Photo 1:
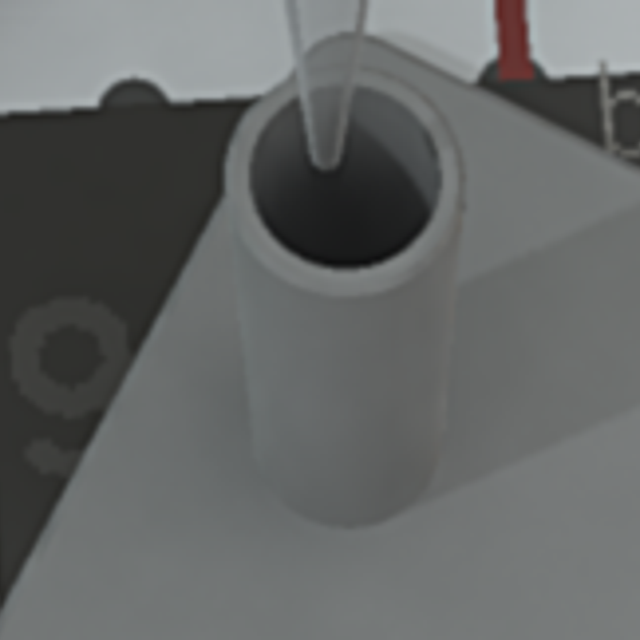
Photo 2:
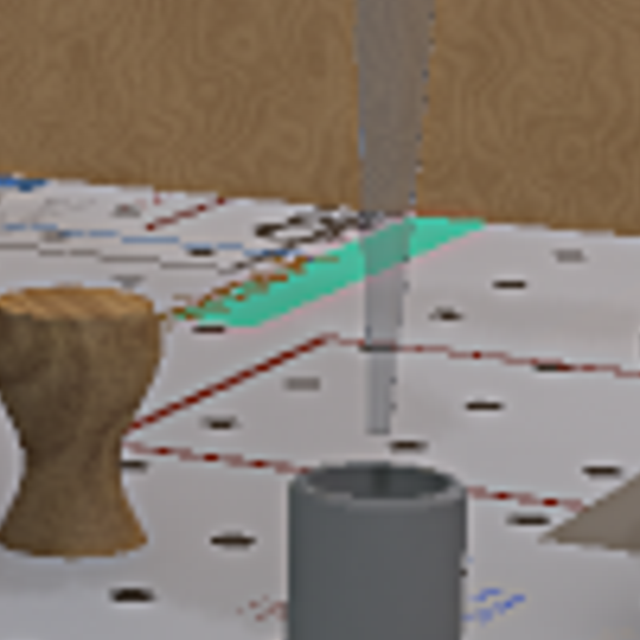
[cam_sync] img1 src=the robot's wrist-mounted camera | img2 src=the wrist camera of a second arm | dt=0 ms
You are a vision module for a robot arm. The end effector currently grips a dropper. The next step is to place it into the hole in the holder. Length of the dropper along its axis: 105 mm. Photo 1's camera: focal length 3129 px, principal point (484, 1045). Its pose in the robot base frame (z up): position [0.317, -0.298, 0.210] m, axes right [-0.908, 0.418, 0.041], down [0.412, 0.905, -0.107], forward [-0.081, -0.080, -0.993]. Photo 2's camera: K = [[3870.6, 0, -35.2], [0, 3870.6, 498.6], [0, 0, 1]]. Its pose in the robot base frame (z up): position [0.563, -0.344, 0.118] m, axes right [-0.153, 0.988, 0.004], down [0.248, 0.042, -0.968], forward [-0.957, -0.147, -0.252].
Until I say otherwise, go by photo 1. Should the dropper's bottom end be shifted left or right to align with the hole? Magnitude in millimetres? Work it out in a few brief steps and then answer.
Tip at (325, 155), hole at (345, 177)
Gap along the axis ≈ 4.0 mm
Pushed straight in, it lands at (326, 185)
Its miss has a component of 18.8 px left
Scale that way ≈ 18.85 px/mm
Offset = 18.8 / 18.85 = 1.0 mm
Answer: Right, 1.0 mm
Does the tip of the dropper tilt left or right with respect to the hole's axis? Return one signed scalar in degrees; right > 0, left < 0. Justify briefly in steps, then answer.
Tip at (325, 155)
10 mm back along its center line: (326, 75)
If it were straight, that would be at (323, 75)
The difference has a component of 2.3 px right
At about 20.58 px/mm, that's 2.3 / 20.58 = 0.1 mm
Its top leans asin(0.1 / 10) = 1° that way, so its tip points left
Answer: -1
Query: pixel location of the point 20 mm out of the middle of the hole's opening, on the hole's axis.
(343, 13)
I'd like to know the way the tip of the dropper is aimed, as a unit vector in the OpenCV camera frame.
[-0.05, 0.11, 0.99]
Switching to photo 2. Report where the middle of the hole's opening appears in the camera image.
(378, 481)
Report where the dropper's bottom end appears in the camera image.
(379, 430)
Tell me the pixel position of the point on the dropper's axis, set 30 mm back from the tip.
(394, 10)
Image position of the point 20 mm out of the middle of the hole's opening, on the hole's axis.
(387, 207)
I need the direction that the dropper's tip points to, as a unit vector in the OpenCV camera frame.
[-0.01, 0.97, 0.24]
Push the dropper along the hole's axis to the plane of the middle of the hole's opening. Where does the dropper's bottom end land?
(377, 485)
